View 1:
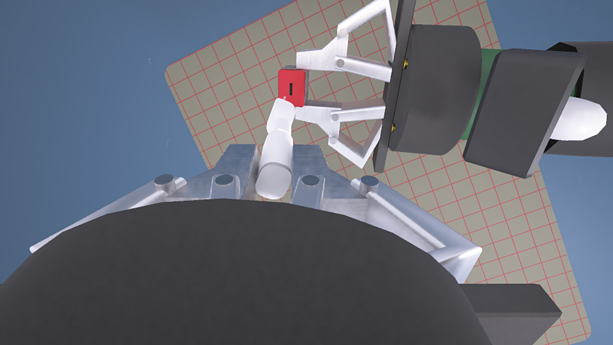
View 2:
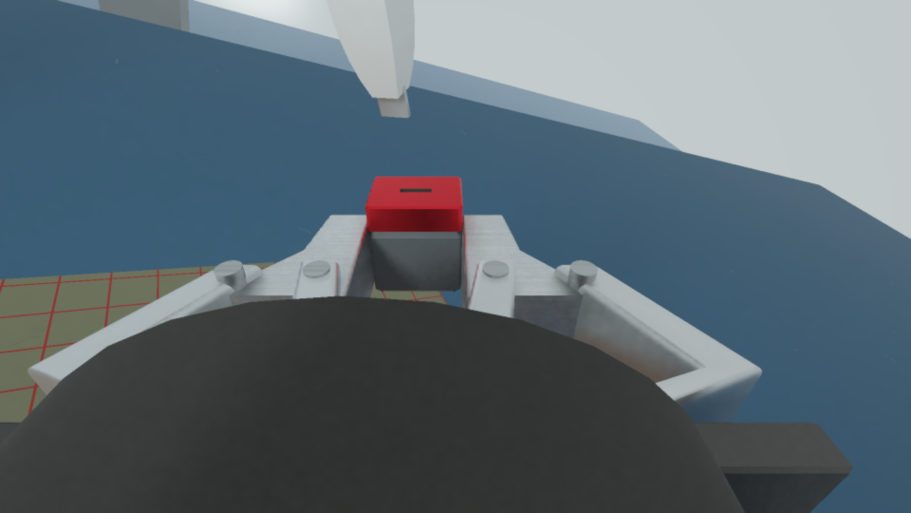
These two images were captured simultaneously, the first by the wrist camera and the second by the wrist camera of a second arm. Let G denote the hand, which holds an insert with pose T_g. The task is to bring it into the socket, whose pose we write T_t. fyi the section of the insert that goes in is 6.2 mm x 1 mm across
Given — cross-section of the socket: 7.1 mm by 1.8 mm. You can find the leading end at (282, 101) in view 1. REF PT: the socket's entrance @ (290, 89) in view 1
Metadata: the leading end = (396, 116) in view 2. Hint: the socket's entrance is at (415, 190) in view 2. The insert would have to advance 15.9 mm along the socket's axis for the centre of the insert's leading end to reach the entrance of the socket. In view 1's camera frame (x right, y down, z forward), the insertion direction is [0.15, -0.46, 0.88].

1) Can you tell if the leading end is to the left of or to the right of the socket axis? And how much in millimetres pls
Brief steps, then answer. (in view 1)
Leading end at (282, 101), socket at (290, 89)
Gap along the axis ≈ 15.9 mm
Pushed straight in, it lands at (288, 94)
Its miss has a component of 2.7 px to the left
Scale that way ≈ 1.69 px/mm
Offset = 2.7 / 1.69 = 1.6 mm
=> left, 1.6 mm
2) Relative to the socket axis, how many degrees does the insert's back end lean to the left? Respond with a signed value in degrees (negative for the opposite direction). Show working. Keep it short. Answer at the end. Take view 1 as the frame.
Leading end at (282, 101)
50 mm back along its center line: (277, 147)
If it were straight, that would be at (255, 133)
The difference has a component of 20.1 px to the right
At about 2.55 px/mm, that's 20.1 / 2.55 = 7.9 mm
Its back end leans asin(7.9 / 50) = 9° that way, so its leading end points to the left
=> -9
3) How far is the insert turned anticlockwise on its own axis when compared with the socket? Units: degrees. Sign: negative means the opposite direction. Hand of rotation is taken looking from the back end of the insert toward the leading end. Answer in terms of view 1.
-21
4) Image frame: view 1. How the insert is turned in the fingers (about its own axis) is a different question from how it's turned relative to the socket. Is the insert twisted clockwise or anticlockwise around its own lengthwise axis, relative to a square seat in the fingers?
clockwise
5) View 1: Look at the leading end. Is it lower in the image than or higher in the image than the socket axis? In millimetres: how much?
lower, 3.3 mm
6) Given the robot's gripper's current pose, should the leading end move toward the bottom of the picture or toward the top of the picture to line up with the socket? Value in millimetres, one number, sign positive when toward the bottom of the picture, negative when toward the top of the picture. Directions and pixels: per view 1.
-3.3
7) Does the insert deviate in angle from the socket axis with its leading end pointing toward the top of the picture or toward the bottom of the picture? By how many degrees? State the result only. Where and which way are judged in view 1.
up, 7 degrees
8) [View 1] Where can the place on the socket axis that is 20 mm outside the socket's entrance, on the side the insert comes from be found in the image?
(284, 96)
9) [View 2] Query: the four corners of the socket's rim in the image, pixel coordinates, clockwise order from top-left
(400, 188), (431, 188), (431, 192), (399, 192)
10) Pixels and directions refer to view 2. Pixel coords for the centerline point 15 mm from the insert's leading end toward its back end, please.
(379, 36)
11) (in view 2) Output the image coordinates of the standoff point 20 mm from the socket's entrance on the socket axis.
(411, 96)
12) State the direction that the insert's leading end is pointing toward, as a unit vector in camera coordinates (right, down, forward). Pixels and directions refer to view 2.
[0.11, 0.71, 0.70]
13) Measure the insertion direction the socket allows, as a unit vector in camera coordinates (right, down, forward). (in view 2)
[0.00, 0.82, 0.57]
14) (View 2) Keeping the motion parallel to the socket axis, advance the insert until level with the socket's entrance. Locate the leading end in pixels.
(401, 187)
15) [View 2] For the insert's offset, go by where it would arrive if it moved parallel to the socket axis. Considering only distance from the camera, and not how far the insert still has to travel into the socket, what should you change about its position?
Move it closer to the camera
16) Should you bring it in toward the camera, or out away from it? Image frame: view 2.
In toward the camera
